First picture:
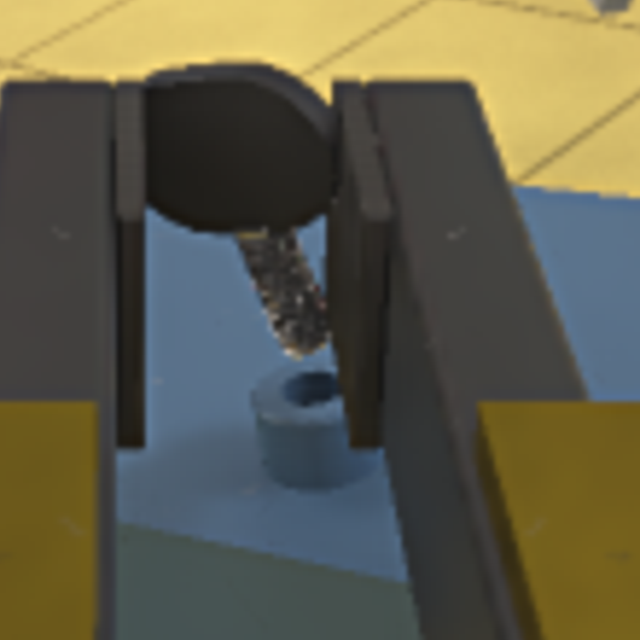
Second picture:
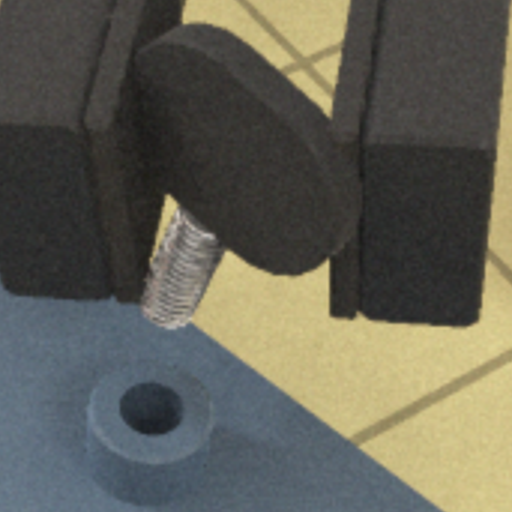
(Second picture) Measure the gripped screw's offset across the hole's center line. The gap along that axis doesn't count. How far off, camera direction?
5 mm too far from the camera.
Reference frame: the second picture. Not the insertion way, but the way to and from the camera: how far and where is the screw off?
5 mm too far from the camera
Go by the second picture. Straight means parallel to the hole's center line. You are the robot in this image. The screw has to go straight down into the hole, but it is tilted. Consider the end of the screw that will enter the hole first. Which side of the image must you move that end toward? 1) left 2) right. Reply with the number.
2
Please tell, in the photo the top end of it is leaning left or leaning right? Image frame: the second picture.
right
